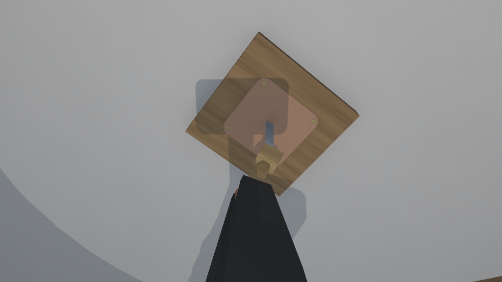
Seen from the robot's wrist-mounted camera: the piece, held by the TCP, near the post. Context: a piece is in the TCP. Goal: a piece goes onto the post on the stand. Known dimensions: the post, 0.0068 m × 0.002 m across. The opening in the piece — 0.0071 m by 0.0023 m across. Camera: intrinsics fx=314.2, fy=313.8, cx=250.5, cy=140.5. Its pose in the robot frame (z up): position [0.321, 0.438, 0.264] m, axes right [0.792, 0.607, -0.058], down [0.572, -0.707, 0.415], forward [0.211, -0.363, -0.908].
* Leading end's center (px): [272, 153]
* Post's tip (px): [269, 144]
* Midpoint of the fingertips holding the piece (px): [251, 189]
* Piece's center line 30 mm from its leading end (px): [259, 173]
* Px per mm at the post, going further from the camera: 1.2
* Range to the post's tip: 22.9 cm
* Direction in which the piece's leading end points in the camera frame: [0.32, -0.38, 0.87]
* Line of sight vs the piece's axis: 29.5 degrees
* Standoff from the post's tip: 10.6 mm
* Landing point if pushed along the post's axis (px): [272, 146]
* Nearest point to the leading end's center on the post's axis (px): [269, 150]
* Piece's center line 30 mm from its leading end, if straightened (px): [272, 175]
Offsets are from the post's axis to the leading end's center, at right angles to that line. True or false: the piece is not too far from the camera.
False
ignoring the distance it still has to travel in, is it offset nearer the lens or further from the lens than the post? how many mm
further from the lens, 1.8 mm
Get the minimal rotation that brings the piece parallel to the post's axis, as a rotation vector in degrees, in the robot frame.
[-9, 13, 0]
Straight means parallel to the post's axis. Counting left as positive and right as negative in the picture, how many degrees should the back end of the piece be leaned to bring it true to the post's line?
-15.3°
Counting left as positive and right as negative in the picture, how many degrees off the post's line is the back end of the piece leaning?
15.3°
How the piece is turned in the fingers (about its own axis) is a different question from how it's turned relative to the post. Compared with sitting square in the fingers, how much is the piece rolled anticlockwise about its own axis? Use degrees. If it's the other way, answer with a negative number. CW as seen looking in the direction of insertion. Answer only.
0.1
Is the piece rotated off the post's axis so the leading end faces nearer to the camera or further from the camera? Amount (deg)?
Further, 1.1 degrees
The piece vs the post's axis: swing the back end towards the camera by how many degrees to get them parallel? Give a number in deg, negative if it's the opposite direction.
-1.1
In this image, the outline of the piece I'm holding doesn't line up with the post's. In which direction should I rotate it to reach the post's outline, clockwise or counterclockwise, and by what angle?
Clockwise, 13.9°.
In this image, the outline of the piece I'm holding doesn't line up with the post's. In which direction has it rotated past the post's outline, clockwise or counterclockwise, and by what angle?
Counterclockwise, 13.9°.
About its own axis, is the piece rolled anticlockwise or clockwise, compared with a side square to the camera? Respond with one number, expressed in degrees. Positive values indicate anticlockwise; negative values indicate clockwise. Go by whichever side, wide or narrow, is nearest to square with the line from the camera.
3.2
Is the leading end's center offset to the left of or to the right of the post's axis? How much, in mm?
Right, 2.0 mm
